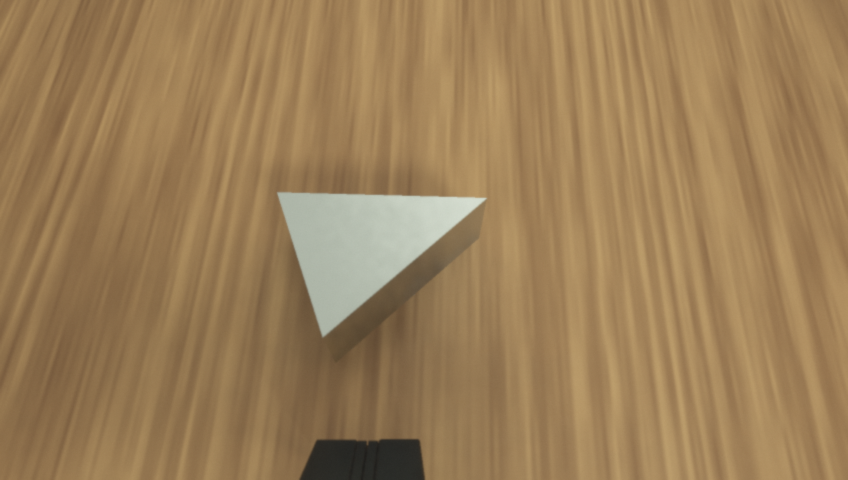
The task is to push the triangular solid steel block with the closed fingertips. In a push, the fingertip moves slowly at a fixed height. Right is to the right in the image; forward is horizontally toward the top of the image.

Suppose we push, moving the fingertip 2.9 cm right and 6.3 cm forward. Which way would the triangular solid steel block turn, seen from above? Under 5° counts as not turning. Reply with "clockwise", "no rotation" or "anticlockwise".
anticlockwise

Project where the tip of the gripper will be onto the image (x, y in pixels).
(502, 181)

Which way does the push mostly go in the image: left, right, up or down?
up

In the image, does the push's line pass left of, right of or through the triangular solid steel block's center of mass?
Right of it

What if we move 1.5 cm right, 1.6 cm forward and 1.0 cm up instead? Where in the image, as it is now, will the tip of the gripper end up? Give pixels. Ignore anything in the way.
(445, 367)

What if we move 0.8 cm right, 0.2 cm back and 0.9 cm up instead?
(407, 470)
